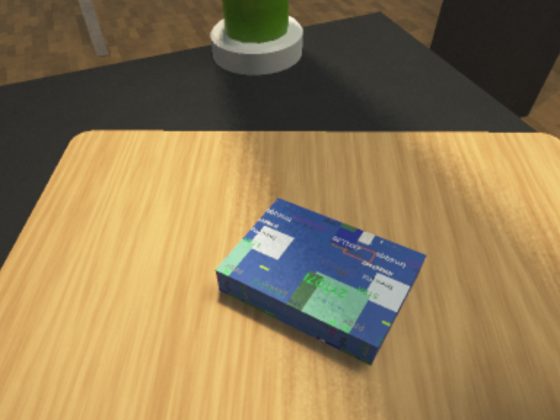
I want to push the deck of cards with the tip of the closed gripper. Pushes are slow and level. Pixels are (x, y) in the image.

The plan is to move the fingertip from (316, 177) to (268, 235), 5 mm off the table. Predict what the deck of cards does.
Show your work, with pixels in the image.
In the image, it goes mostly down.
The center of mass is at (319, 273). Projected to the push's height, it's at (319, 278).
The push's line passes left of the center of mass.
Pushing down, left of the center of mass, turns it counterclockwise.
Answer: It slides, and turns counterclockwise by about 20° (seen from above).
